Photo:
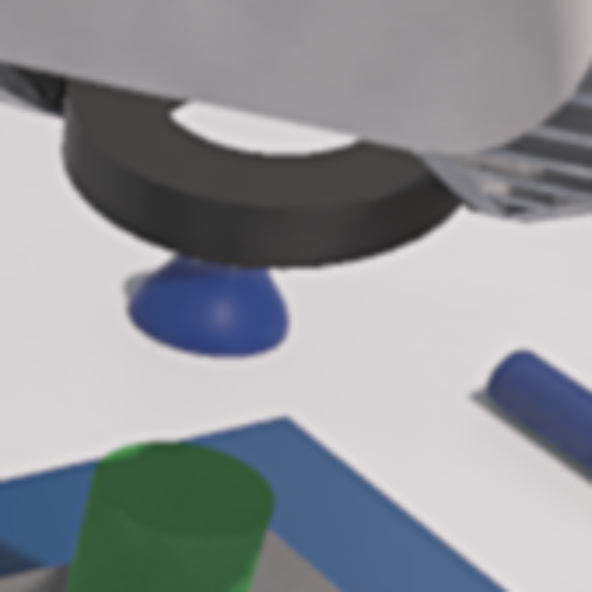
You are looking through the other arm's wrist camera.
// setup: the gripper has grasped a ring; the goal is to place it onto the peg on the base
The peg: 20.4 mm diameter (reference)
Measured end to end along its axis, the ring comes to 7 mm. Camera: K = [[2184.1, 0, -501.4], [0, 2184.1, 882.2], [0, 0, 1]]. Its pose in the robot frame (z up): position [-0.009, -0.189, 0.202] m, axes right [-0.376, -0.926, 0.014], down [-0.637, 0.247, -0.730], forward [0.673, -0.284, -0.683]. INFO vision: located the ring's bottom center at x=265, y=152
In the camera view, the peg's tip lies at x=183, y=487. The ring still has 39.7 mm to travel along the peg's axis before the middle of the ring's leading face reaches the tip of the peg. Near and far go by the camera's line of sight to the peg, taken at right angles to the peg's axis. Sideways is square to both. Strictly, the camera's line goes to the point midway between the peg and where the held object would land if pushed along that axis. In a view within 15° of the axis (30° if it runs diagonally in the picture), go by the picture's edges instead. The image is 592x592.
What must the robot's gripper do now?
Swing the ring's top 3.2° right and 9.2° away from the camera, pivoting on its bottom. Then guide it straight on.
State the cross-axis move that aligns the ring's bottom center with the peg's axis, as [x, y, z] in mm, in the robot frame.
[-0.5, -0.6, 0.0]
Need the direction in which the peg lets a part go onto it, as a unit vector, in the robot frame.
[0.00, 0.00, -1.00]
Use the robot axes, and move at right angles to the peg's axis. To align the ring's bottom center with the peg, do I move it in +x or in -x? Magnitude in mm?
-x, 0.5 mm
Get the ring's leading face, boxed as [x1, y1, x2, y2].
[60, 45, 478, 271]
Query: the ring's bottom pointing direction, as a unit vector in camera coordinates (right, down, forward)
[0.09, 0.63, 0.77]
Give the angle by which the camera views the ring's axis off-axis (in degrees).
57.9°
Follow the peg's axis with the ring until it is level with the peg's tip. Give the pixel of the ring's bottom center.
x=176, y=486
